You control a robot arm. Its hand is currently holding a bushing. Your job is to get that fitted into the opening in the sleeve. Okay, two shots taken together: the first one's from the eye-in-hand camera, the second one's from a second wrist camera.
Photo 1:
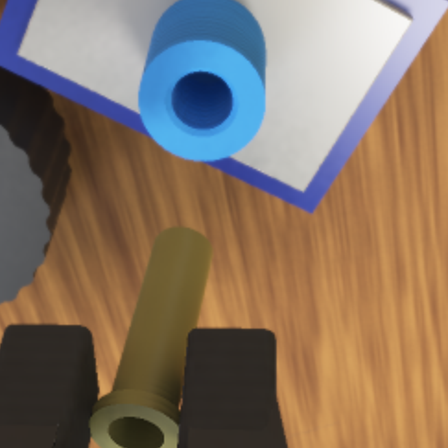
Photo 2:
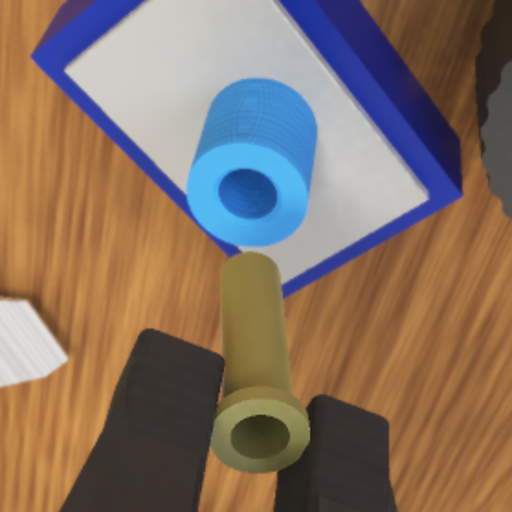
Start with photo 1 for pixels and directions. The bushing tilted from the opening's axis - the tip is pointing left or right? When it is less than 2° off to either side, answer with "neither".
right
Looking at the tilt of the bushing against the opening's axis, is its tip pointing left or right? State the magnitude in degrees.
5° right
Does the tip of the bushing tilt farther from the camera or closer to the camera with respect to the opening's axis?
closer
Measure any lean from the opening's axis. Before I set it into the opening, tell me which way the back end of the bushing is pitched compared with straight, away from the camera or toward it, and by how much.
Away from the camera by 10°
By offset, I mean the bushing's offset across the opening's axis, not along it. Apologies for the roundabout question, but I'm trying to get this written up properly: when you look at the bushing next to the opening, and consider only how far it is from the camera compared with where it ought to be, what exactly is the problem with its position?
It's too far from the camera
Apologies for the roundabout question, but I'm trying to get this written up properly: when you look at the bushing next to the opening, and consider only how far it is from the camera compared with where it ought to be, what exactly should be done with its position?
Move it closer to the camera
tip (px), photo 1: (183, 250)
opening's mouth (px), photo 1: (201, 103)
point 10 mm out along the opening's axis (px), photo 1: (198, 133)
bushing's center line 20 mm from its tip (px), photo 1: (154, 362)
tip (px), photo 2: (250, 277)
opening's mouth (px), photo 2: (247, 197)
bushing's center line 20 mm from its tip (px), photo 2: (256, 374)
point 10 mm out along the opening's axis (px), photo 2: (238, 236)
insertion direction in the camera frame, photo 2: [0.05, -0.72, 0.69]
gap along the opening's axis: 28 mm
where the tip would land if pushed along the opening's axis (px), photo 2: (273, 161)
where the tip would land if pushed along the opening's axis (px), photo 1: (195, 151)
